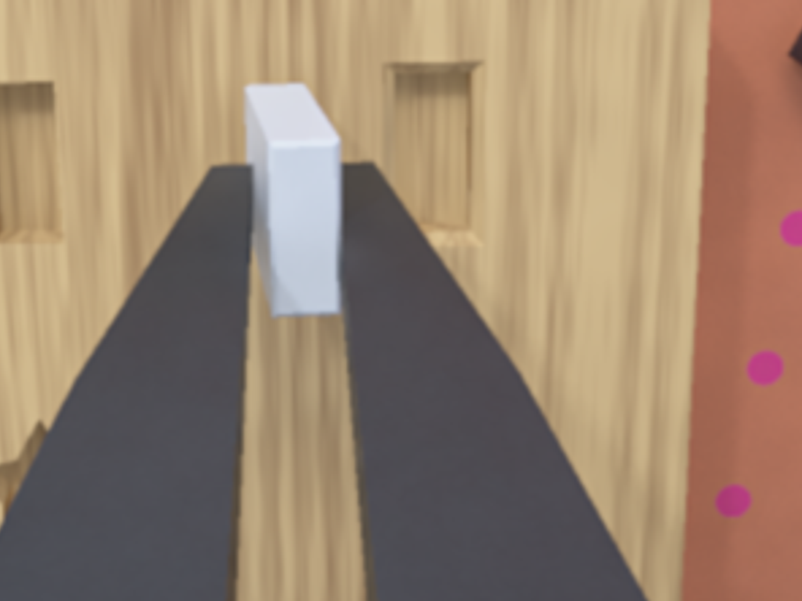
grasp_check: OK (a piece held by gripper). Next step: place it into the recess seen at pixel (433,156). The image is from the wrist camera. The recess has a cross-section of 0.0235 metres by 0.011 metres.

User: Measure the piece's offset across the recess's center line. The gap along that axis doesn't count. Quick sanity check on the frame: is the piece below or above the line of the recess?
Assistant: Above
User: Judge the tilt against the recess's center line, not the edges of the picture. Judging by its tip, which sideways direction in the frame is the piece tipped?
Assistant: Left
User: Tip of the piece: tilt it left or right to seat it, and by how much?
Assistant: Right by 6°
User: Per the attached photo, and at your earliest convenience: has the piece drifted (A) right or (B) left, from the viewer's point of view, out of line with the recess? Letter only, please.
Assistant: B
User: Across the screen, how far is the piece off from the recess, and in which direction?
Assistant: 22.5 mm to the left
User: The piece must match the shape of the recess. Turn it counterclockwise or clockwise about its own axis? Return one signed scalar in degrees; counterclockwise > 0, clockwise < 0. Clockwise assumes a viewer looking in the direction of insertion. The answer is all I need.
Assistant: 0
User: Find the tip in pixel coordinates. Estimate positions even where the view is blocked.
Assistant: [275, 158]
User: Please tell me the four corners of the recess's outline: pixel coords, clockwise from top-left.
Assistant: [395, 75], [473, 73], [471, 234], [395, 236]
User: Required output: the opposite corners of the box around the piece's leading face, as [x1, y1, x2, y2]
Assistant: [248, 87, 301, 227]
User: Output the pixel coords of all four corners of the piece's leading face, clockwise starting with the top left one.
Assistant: [248, 89], [298, 87], [301, 225], [252, 227]
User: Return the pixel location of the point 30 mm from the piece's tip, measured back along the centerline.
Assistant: [298, 212]
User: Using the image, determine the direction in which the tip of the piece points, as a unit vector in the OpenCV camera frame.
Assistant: [-0.11, -0.23, 0.97]
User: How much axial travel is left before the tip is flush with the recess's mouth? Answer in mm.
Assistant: Can't tell exactly from nearly end-on: about 0 to 13 mm. A look from the side would settle it.
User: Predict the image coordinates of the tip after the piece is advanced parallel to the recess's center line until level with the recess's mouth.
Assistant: [275, 145]
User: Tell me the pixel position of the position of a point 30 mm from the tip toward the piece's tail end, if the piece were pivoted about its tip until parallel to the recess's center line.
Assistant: [273, 215]
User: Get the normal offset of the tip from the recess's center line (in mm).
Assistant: 22.5 mm
